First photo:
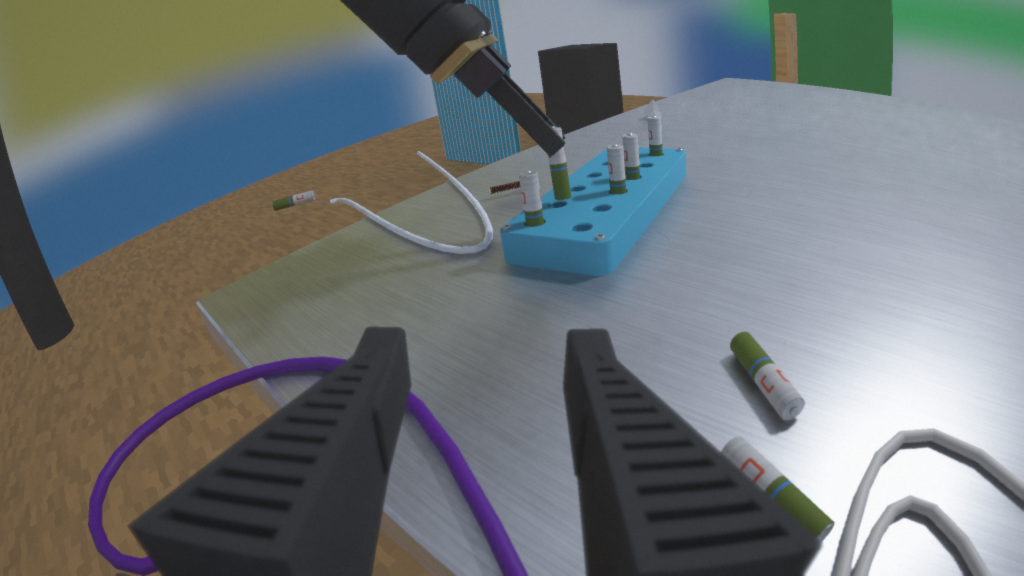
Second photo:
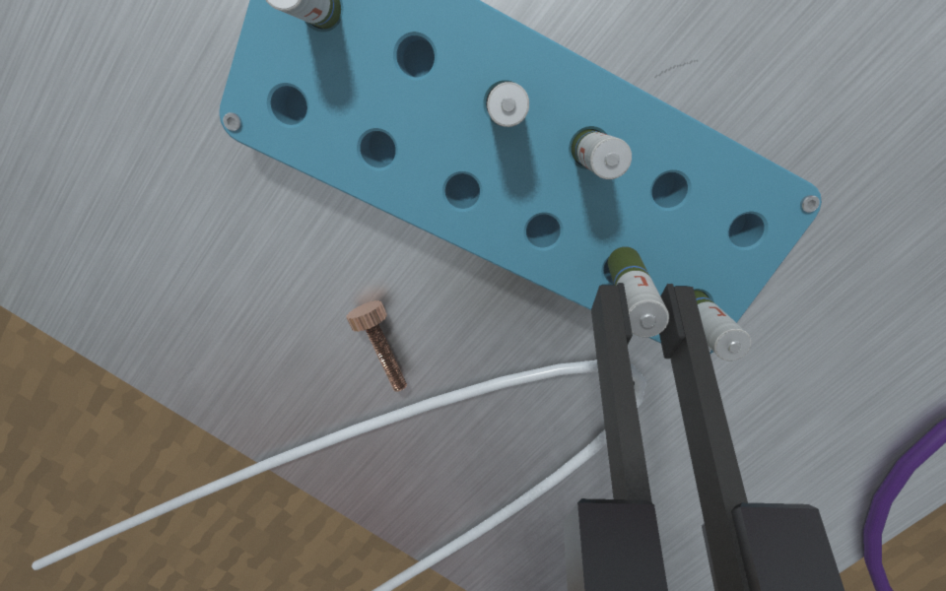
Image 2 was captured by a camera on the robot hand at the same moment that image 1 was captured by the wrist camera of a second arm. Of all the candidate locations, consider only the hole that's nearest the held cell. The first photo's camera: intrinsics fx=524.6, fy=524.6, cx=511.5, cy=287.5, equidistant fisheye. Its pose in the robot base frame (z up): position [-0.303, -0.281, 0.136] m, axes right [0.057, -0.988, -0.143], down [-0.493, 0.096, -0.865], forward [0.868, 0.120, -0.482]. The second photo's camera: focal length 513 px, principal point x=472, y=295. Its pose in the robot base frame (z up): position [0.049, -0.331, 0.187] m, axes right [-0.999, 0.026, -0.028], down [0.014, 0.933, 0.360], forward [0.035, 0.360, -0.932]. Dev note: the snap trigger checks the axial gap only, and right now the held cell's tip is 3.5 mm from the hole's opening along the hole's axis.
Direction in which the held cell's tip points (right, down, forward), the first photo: [0.17, 0.91, 0.38]
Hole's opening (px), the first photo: x=557, y=204
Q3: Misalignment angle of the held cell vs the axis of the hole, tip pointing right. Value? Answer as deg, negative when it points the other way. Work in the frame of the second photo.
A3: 6.1
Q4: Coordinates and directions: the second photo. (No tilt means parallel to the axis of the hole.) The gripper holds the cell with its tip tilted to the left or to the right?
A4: The tip is tilted to the right.
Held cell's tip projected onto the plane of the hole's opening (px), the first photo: x=563, y=203
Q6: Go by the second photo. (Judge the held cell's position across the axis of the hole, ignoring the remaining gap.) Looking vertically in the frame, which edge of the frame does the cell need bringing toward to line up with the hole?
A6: The bottom edge
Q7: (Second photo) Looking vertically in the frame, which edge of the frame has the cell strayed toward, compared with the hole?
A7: The top edge
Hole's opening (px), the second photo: x=620, y=269
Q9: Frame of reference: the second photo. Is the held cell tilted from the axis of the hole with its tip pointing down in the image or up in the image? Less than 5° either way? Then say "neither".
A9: neither
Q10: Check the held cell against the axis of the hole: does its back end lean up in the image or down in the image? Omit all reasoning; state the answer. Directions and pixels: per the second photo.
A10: Down
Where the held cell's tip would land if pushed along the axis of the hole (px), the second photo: x=621, y=258
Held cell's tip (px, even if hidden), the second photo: x=623, y=261
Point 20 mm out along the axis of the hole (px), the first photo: x=553, y=173
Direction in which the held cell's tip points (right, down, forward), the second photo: [0.13, -0.39, 0.91]
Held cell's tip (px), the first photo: x=563, y=198
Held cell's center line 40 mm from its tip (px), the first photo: x=553, y=135
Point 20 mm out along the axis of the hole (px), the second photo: x=636, y=290
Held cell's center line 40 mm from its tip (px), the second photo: x=644, y=312
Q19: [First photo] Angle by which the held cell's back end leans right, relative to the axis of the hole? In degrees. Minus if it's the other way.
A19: -1.9
